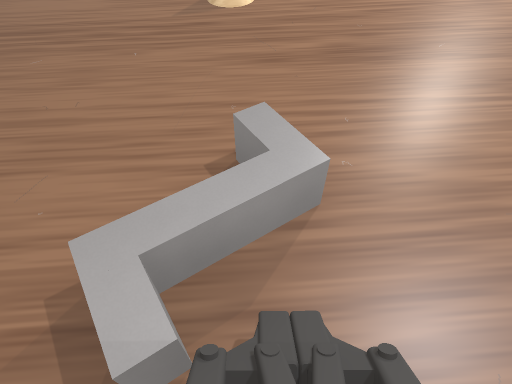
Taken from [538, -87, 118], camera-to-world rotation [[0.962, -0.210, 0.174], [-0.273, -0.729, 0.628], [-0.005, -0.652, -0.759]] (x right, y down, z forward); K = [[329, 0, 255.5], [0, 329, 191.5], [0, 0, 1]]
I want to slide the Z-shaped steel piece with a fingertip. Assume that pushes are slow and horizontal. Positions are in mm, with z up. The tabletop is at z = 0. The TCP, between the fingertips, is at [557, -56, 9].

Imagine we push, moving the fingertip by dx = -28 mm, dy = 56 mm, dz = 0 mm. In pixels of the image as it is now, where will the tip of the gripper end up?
[179, 213]

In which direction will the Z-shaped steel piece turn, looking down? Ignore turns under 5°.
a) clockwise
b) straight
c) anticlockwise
a

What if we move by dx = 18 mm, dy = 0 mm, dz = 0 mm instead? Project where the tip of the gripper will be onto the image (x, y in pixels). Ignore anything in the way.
[341, 315]
